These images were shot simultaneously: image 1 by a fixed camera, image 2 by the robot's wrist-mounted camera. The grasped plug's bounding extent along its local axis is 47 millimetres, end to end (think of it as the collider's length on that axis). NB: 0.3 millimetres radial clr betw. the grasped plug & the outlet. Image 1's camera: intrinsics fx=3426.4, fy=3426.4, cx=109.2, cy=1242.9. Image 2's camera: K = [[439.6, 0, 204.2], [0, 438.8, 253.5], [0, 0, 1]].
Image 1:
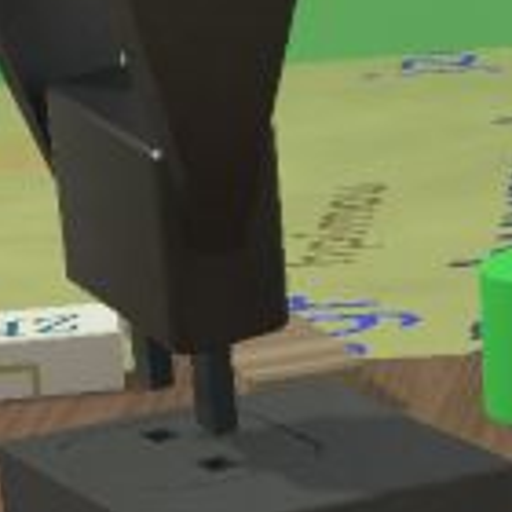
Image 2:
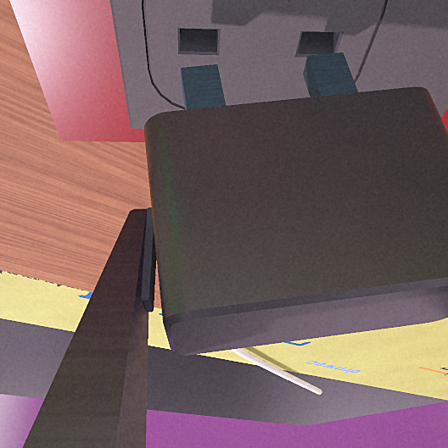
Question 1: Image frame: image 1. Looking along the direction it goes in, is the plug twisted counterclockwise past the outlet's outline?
Yes.
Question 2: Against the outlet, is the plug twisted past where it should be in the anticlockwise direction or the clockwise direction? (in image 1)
anticlockwise
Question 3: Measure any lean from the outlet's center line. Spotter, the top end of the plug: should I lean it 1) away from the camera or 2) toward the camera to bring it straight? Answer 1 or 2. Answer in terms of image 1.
1
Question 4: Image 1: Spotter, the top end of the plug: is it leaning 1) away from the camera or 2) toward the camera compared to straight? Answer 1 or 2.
2
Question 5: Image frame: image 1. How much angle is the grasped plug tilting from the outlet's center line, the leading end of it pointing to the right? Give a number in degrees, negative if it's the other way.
+0.6
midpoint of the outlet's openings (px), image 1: x=189, y=448
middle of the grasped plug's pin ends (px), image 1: x=185, y=405
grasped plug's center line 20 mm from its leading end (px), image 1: x=173, y=279
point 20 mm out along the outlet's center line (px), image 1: x=178, y=318
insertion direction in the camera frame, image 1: [0.09, 0.88, 0.46]
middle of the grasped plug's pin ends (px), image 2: x=260, y=67
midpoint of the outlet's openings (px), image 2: x=258, y=43
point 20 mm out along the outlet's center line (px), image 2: x=266, y=122
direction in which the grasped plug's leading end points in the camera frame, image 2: [-0.14, -0.90, 0.42]
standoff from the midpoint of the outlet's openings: 7 mm
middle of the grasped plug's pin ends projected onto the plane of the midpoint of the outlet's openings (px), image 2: x=258, y=43
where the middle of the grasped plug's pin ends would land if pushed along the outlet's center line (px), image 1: x=189, y=448
